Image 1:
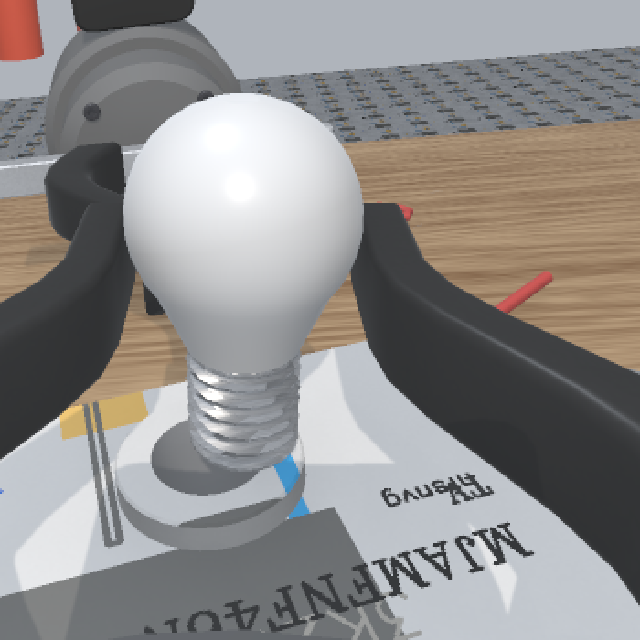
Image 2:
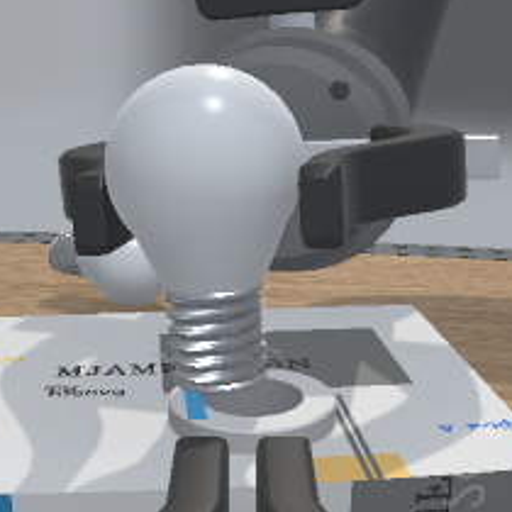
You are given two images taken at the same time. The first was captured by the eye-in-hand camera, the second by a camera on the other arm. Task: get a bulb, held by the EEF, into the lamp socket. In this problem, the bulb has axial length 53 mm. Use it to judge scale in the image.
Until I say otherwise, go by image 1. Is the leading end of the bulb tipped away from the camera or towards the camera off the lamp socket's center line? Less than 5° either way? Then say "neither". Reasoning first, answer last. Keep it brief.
If it were straight, the bulb would be seen about 52° from end-on
It's seen about 50° from end-on
Its upper end leans 52 - 50 = 2° towards the camera, so its leading end points away from the camera
Answer: neither

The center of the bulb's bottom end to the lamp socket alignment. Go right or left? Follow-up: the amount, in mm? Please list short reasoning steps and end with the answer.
Leading end at (243, 434), lamp socket at (208, 452)
Gap along the axis ≈ 2.8 mm
Pushed straight in, it lands at (244, 450)
Its miss has a component of 36.3 px right
Scale that way ≈ 6.53 px/mm
Offset = 36.3 / 6.53 = 5.6 mm
Answer: Left, 5.6 mm

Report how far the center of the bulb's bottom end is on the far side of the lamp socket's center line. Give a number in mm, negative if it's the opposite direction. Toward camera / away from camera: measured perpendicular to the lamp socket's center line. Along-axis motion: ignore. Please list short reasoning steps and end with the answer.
Image 1: leading end at (243, 434), lamp socket at (208, 452)
Image 2: leading end at (220, 378), lamp socket at (252, 396)
Let g be the gap along the axis, d the offset away from image 1's camera, and s the offset to the right in image 1
s ≈ 5.6 mm
In image 1 it looks 1.9 mm out along the axis: 0.78 g + 0.62 d - 0.02 s = 1.9
In image 2 it looks 2.9 mm out along the axis: 0.92 g - 0.38 d + 0.03 s = 2.9
Solving: g = 2.8 mm, d = -0.3 mm
Answer: -0.3

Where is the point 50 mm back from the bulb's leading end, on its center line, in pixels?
(241, 122)

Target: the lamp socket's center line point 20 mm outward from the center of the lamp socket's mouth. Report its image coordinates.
(196, 336)

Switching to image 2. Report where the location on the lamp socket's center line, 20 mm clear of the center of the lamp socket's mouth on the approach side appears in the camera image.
(252, 284)

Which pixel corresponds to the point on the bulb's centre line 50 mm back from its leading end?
(198, 84)

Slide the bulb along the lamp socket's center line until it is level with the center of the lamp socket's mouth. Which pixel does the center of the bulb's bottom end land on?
(220, 393)

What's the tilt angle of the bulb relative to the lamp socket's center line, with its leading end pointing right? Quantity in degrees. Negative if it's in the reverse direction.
+4
